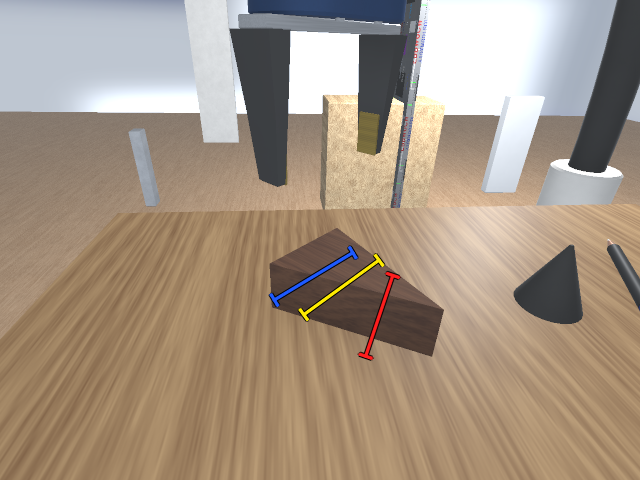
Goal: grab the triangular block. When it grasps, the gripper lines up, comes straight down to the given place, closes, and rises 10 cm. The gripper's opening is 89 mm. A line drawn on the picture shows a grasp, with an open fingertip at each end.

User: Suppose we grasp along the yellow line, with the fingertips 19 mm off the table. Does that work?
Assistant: Yes
